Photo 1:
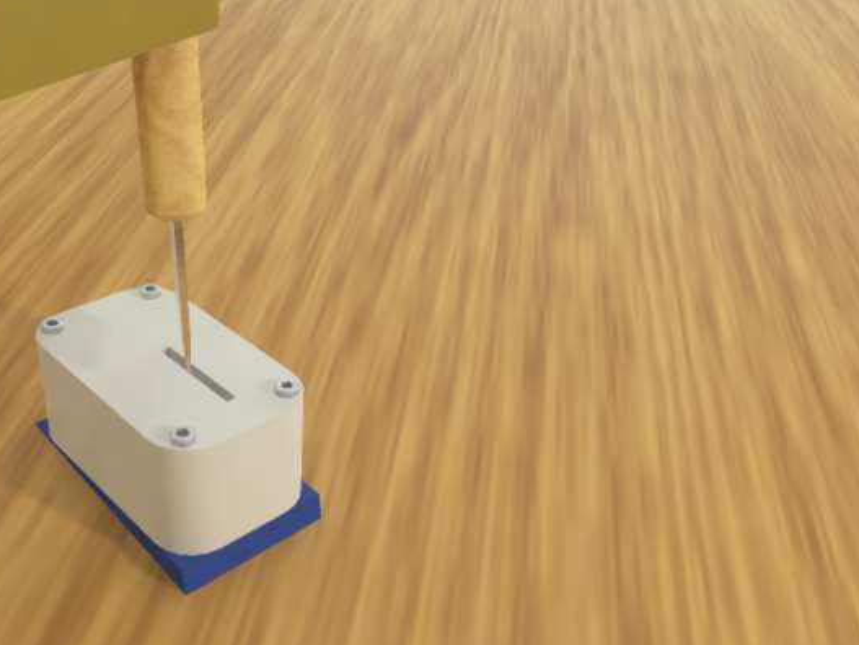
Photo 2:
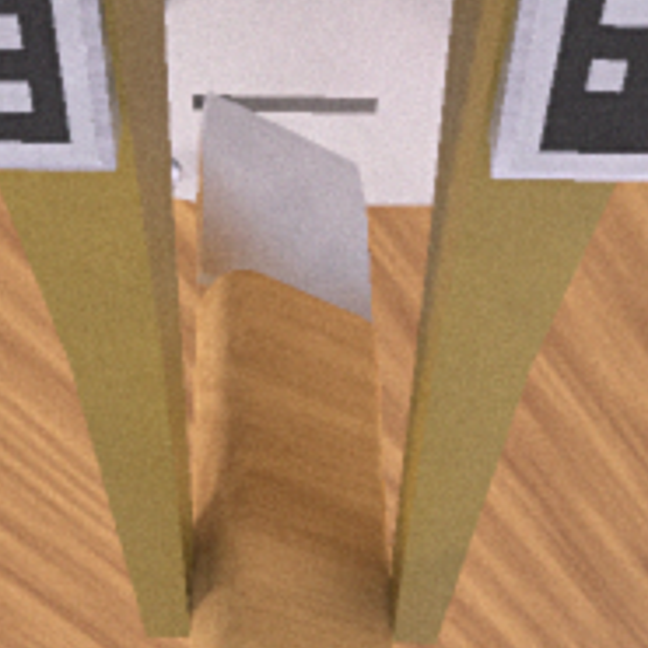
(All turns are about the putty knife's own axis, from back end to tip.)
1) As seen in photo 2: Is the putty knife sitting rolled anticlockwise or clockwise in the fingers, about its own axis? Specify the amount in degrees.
30° clockwise
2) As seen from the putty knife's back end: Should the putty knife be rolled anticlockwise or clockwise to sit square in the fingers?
Anticlockwise
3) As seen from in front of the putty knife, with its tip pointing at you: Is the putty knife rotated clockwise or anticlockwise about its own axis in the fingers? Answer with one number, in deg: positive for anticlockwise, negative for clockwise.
+30
